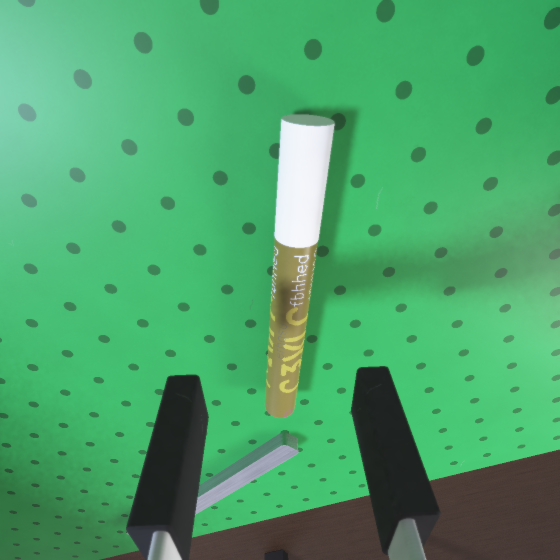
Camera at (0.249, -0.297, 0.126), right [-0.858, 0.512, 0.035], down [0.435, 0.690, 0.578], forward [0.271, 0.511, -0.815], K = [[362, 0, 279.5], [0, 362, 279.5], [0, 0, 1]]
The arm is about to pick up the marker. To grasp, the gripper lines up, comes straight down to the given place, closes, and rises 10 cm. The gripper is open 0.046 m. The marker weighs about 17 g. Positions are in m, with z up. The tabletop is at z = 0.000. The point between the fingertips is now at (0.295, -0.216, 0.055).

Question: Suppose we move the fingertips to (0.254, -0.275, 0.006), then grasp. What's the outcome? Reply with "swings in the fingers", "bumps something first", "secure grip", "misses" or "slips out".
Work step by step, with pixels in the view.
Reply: Open fingertips: (213, 112) and (364, 107)
Their height above the table: 0.006 m
Way in: clear.
The fingers overlap it by 0.010 m from their tips.
Width at the pads: 0.016 m
Once gripped, the pads press on it head-on.
Weight: about 17 g
Center of mass: (290, 299), 0.067 m horizontally from the middle of where it's gripped
The pads can hold that.
Answer: secure grip

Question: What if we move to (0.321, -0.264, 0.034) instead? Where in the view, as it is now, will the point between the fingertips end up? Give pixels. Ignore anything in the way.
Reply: (122, 285)

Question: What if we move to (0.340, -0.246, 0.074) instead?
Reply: (71, 455)

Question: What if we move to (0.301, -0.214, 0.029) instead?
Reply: (264, 345)

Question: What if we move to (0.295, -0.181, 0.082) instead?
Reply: (342, 533)
